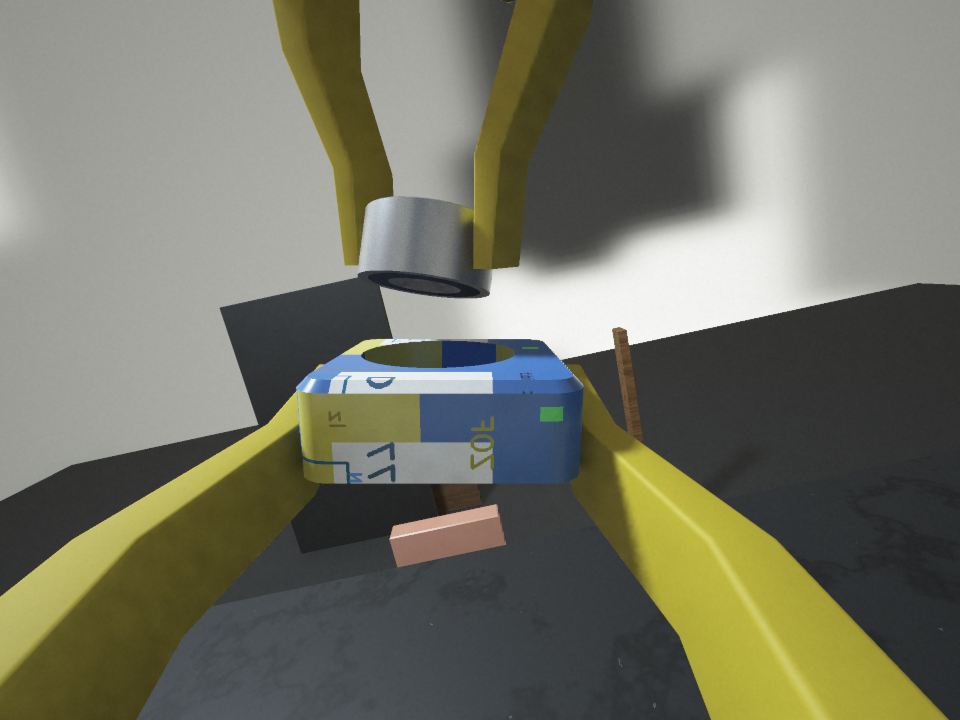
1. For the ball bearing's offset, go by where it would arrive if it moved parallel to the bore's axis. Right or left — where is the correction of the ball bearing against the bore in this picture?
Right
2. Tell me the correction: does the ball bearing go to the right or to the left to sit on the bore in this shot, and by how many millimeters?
To the right, 4 millimeters
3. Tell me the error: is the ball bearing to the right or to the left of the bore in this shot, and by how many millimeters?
To the left, 4 millimeters
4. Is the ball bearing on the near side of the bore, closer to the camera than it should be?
No
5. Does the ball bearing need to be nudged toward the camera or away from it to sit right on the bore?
Toward it
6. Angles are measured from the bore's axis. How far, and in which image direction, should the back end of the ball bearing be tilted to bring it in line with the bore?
8.1° to the left
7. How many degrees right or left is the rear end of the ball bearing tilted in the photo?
8.1° right.
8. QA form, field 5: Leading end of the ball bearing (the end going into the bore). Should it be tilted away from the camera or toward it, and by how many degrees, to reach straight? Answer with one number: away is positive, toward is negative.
11.1°
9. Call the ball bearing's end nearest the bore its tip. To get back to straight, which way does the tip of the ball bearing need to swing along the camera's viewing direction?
Away from the camera
